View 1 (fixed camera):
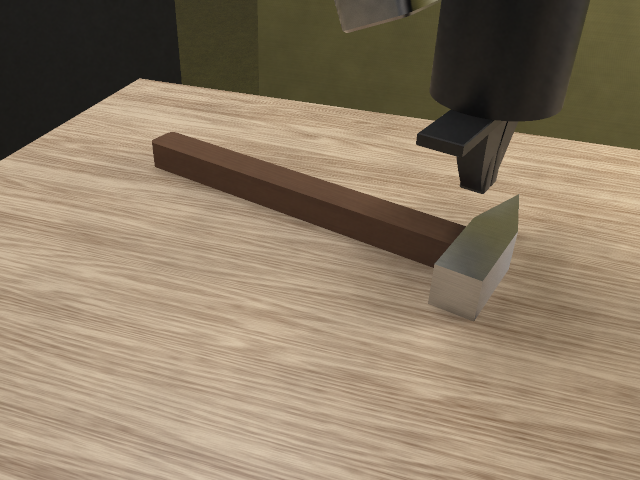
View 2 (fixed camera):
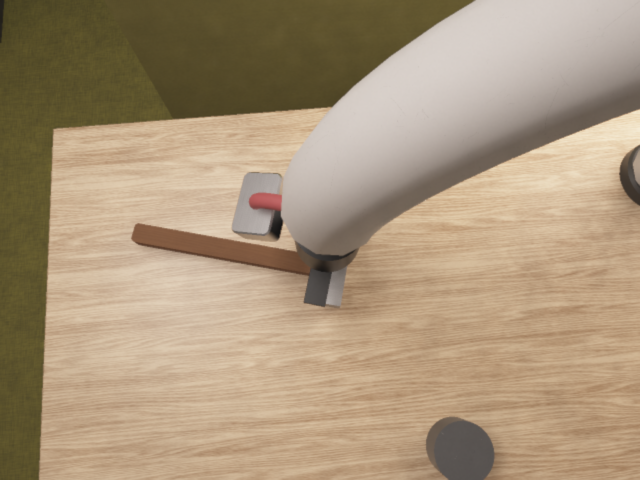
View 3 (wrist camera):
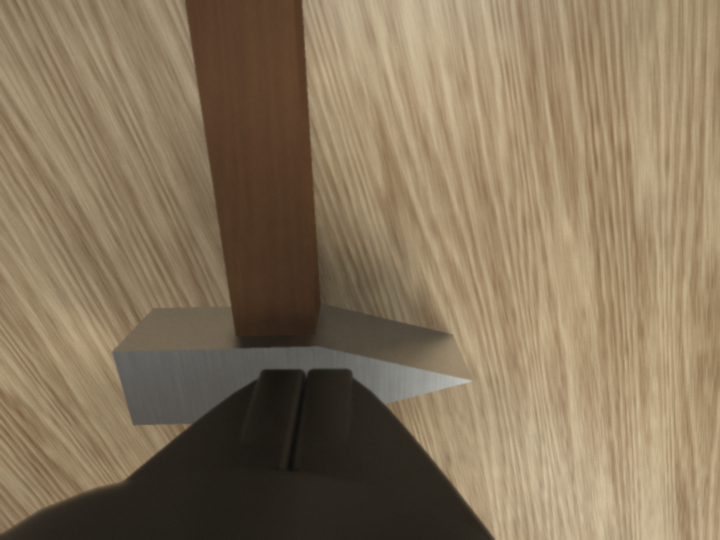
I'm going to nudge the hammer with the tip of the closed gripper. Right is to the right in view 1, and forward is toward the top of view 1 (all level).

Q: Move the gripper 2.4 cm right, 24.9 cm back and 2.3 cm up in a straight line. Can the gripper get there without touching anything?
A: Yes
